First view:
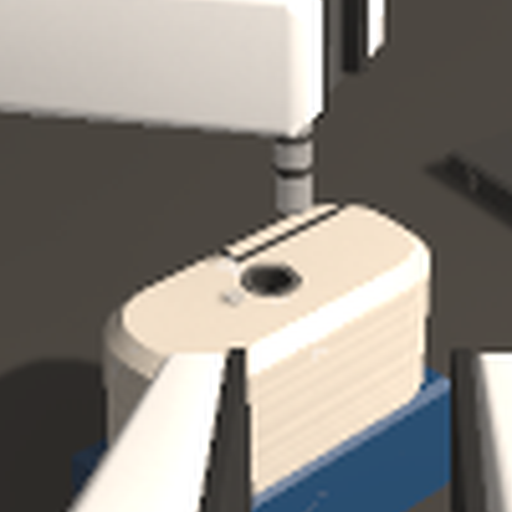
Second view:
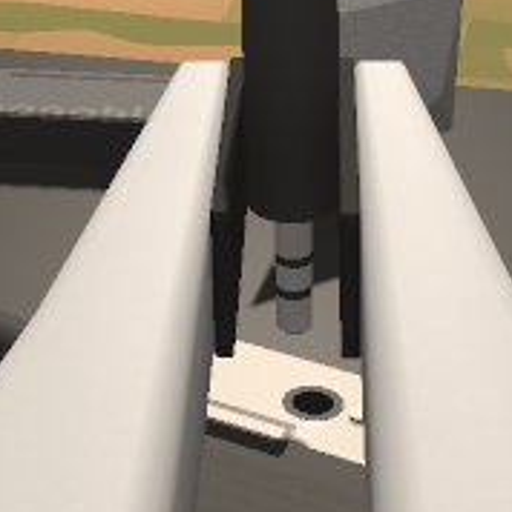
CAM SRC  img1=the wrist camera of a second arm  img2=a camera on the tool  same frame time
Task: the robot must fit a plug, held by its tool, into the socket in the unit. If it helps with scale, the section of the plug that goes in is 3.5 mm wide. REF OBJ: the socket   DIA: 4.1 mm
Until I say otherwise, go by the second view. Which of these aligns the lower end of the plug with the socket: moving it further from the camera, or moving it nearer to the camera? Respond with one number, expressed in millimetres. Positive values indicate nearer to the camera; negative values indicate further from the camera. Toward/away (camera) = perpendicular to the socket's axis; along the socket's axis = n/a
1.4
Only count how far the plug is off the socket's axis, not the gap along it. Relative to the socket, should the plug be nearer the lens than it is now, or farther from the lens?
Nearer
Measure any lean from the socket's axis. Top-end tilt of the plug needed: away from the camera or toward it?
The top end needs tilting 3° away from the camera.
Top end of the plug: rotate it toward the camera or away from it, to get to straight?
Away
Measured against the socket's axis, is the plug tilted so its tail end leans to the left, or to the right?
left
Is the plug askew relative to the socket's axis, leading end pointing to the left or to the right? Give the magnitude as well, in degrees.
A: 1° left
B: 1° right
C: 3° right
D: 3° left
C
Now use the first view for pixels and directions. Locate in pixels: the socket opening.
(270,279)
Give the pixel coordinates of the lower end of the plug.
(293,209)
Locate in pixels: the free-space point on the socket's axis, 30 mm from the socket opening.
(276,4)
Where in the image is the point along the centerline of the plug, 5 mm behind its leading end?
(293,163)
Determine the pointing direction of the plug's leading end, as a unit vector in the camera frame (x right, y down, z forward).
[0.02, 0.88, 0.48]
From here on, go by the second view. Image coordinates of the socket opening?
(313,403)
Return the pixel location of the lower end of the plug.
(294,328)
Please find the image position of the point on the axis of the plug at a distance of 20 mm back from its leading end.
(291,143)
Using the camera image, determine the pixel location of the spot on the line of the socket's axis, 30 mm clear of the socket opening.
(324,120)
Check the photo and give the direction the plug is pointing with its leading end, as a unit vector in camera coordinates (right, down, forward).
[0.04, 0.94, 0.34]
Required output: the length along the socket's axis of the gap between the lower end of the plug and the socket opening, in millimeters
7.4
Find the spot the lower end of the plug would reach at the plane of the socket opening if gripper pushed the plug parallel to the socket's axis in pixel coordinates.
(292,393)
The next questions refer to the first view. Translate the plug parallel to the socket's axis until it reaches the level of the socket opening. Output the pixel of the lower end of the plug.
(291,272)
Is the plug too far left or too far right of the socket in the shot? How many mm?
Right, 2.1 mm
